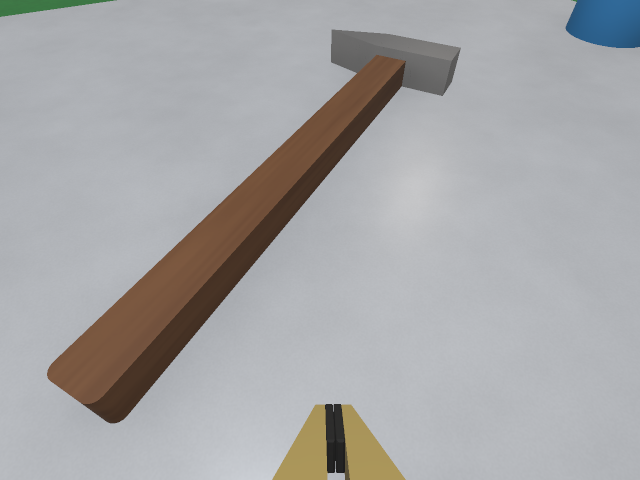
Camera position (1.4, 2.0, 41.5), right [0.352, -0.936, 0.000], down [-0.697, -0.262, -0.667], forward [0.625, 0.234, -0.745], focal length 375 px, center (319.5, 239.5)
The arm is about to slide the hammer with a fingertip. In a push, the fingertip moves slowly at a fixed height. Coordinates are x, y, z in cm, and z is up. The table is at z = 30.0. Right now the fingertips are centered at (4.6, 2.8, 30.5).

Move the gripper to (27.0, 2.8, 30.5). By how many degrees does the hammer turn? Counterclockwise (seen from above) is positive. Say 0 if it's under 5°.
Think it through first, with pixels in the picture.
The push goes from (333, 417) to (447, 75).
In the picture, it goes mostly up.
The center of mass is at (388, 73). Projected to the push's height, it's at (387, 82).
The push's line passes right of the center of mass.
Pushing up, right of the center of mass, turns it counterclockwise.
Answer: 20

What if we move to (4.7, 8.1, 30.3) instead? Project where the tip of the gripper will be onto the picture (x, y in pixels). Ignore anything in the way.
(176, 355)

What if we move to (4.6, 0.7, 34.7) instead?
(453, 389)

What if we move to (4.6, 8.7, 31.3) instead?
(147, 336)
